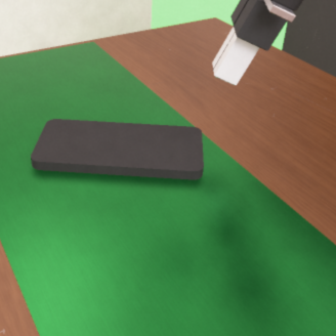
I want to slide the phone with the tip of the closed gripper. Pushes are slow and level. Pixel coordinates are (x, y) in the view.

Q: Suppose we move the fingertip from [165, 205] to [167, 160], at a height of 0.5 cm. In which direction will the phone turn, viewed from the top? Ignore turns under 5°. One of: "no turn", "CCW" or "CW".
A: CCW
